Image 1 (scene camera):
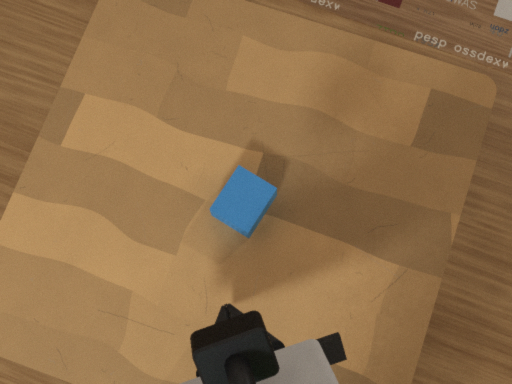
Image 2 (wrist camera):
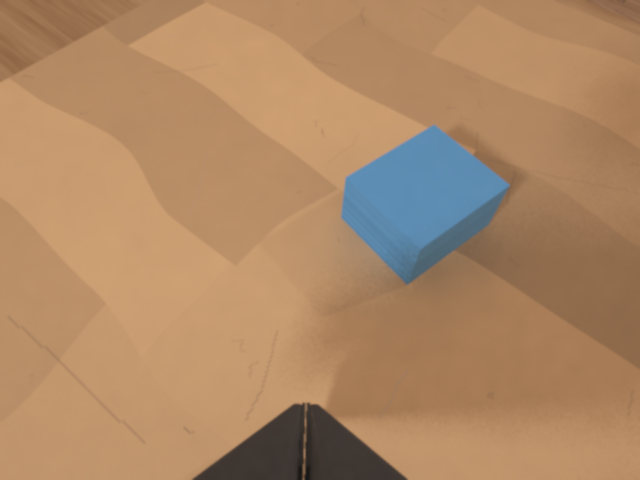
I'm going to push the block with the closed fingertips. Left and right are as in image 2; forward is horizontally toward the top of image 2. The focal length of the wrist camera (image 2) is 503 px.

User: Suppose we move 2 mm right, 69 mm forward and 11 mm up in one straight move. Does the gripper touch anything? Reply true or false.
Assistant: false

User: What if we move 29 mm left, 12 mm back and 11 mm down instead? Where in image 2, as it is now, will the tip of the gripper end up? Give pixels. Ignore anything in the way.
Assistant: (195, 479)
